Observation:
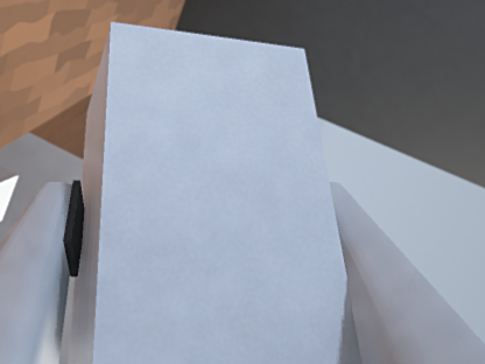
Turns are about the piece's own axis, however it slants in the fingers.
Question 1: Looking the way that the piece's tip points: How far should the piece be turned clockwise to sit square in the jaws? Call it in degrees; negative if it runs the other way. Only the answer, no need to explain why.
-13
